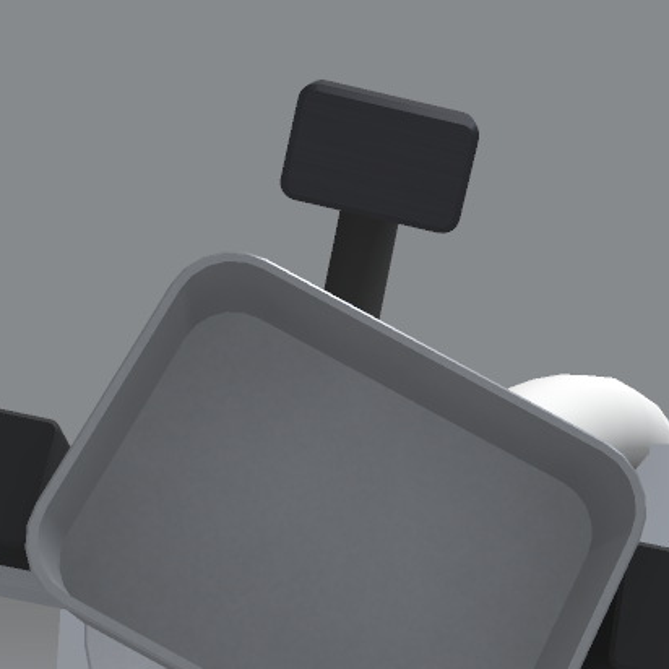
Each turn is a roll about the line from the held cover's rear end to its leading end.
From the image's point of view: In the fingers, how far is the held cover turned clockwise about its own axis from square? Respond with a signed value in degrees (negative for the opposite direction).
17

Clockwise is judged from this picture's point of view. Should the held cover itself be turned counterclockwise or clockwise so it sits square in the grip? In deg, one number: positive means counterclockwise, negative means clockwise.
17

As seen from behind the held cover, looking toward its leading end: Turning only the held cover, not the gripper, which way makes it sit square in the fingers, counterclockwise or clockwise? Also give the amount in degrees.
Clockwise, 17 degrees
